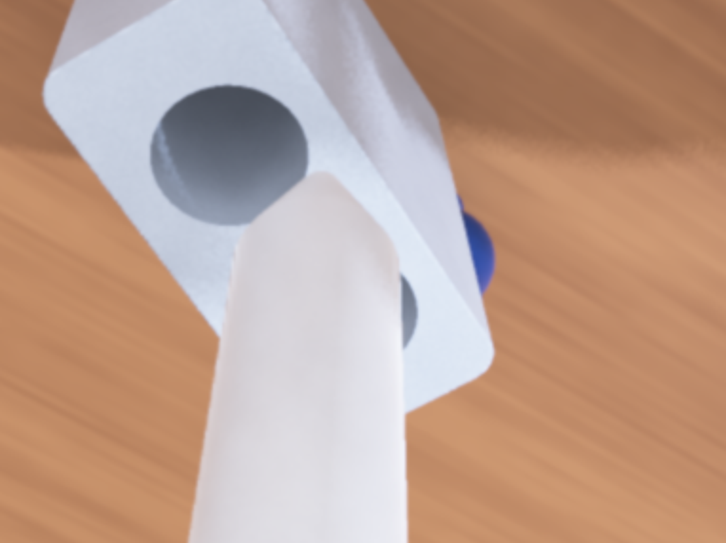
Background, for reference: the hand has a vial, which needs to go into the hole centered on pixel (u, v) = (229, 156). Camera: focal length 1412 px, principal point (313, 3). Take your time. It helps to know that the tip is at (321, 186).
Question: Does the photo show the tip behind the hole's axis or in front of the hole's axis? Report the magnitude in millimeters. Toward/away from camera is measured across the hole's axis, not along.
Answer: In front, 3.7 mm

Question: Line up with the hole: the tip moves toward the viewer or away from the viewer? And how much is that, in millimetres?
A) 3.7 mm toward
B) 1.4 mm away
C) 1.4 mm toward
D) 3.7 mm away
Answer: D

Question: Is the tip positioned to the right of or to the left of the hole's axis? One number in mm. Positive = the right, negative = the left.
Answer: 13.7

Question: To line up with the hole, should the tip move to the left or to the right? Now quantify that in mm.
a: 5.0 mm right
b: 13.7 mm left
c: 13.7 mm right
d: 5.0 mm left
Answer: b

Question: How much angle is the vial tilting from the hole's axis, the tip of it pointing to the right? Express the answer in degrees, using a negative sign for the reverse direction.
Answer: 3.7

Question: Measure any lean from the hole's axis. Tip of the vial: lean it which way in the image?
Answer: Left

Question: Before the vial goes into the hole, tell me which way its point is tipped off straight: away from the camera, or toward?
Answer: Toward

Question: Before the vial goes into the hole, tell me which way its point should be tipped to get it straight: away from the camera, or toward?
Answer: Away

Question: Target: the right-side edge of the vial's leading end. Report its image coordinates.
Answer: (340, 187)

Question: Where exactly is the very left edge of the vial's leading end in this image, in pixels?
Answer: (302, 186)

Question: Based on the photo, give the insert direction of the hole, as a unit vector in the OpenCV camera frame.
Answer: [-0.02, -0.37, 0.93]

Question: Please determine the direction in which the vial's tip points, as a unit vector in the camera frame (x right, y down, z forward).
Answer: [0.04, -0.43, 0.90]

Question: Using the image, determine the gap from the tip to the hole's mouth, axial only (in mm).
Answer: 16.1 mm

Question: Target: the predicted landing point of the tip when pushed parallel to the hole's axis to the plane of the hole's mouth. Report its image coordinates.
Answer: (318, 135)

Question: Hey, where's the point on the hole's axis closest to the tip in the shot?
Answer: (226, 209)
